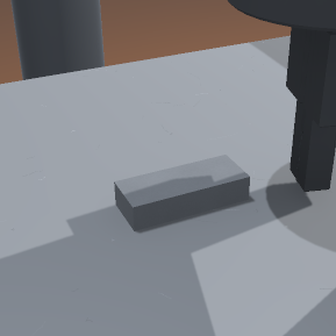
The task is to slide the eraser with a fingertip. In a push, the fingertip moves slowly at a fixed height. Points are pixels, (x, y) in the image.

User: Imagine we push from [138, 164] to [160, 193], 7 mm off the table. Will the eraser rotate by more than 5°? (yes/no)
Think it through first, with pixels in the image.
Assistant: In the image, it goes mostly down.
The center of mass is at [182, 190].
The push's line passes left of the center of mass.
Pushing down, left of the center of mass, turns it counterclockwise.
Answer: yes
